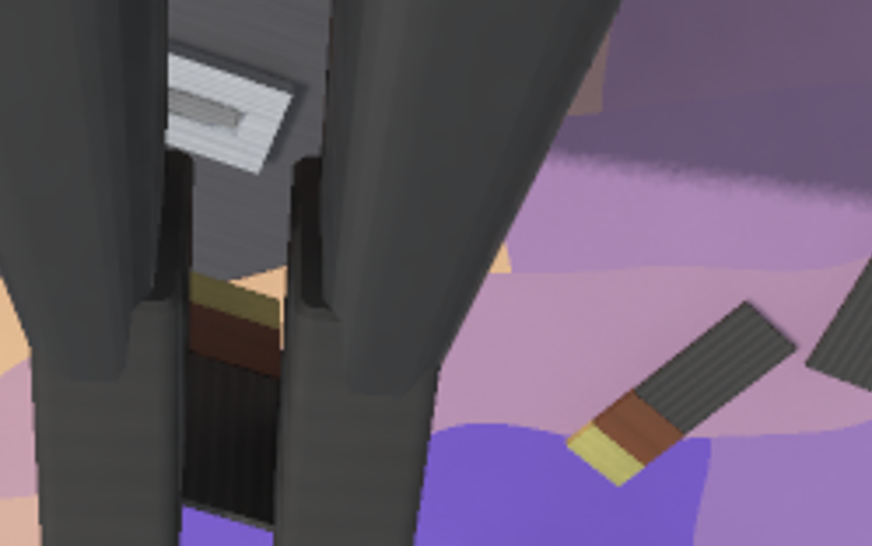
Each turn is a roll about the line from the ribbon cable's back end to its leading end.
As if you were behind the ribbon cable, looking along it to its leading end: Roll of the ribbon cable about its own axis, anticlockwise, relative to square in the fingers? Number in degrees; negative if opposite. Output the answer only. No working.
-19

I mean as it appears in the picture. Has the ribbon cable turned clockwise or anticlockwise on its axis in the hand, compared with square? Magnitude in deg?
19 degrees clockwise

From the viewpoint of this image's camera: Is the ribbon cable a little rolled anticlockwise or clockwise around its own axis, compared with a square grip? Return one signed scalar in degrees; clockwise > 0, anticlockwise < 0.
19

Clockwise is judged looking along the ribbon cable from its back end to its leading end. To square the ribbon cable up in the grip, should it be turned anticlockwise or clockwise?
Anticlockwise
